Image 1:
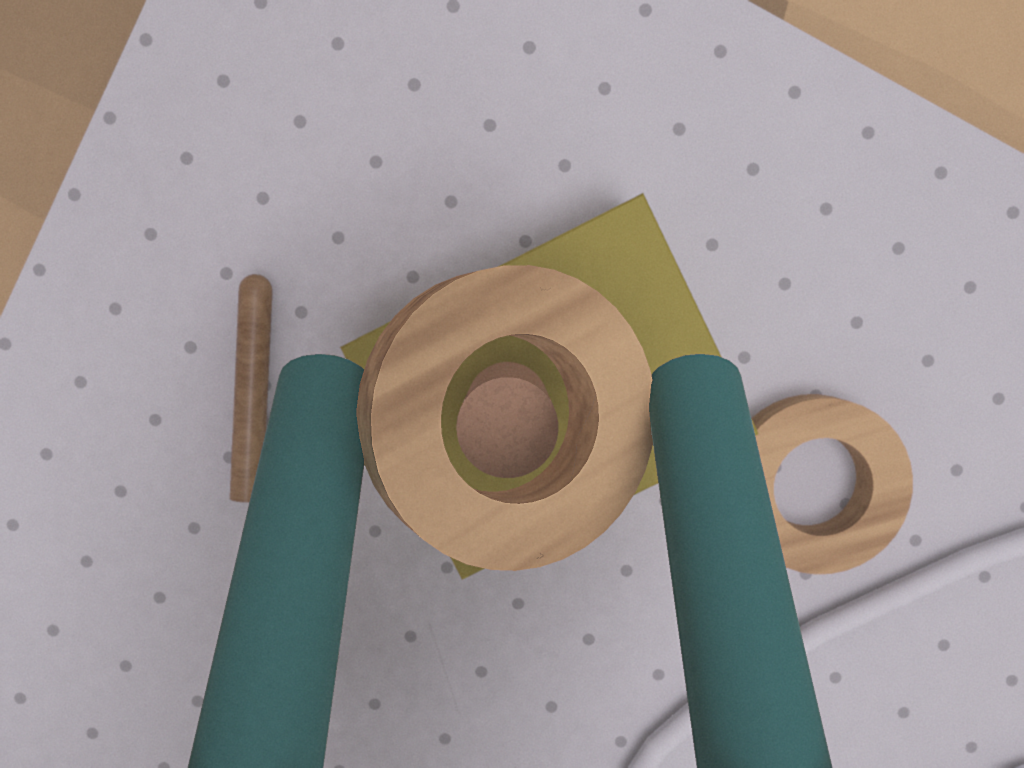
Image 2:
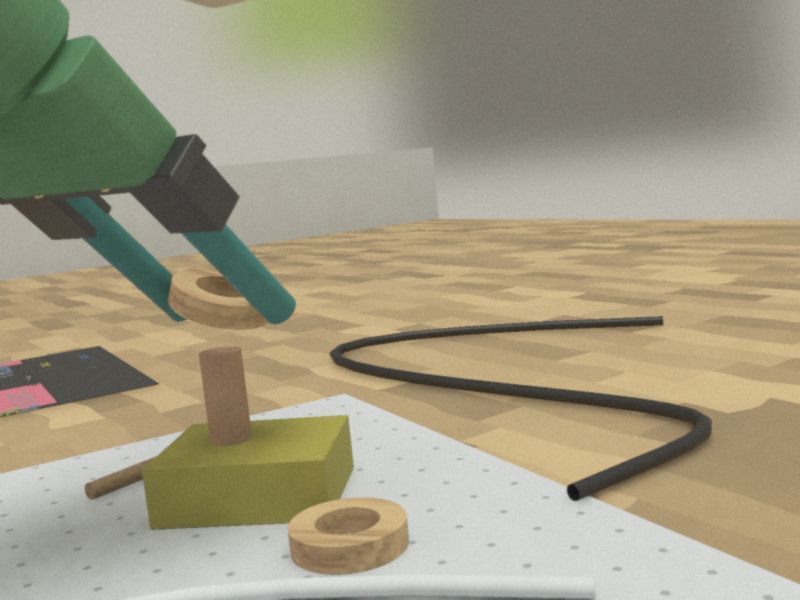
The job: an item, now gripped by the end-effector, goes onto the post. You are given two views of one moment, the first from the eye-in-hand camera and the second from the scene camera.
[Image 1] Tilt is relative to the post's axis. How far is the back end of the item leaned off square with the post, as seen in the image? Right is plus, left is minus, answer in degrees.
21°
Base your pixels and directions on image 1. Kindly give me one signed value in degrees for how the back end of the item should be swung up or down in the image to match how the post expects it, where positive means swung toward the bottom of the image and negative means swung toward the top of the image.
+2°
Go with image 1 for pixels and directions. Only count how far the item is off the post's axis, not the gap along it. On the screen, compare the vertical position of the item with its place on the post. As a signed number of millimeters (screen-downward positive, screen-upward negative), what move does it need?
+4 mm
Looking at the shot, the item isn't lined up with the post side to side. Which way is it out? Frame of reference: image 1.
Left
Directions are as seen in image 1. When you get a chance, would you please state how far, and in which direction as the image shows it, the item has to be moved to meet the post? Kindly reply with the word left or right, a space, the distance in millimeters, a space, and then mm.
right 1 mm
